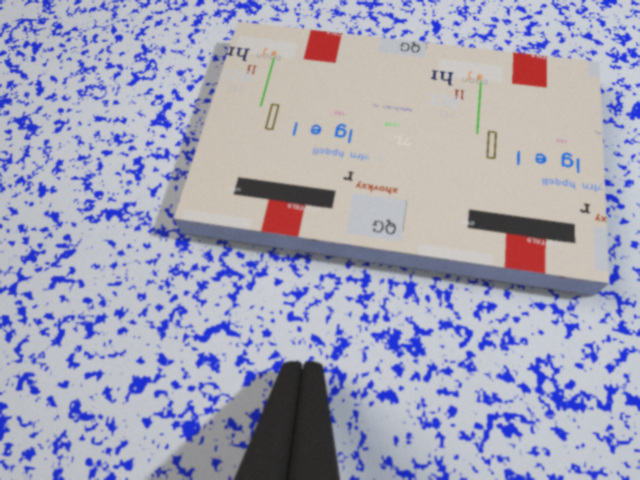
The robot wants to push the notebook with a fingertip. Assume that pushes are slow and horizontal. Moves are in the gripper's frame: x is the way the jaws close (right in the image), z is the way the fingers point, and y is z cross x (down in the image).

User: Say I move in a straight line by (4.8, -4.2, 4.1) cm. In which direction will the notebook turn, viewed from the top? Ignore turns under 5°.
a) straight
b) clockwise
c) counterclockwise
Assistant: c

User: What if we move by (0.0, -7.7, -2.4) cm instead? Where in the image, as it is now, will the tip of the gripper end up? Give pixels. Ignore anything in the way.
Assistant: (291, 95)
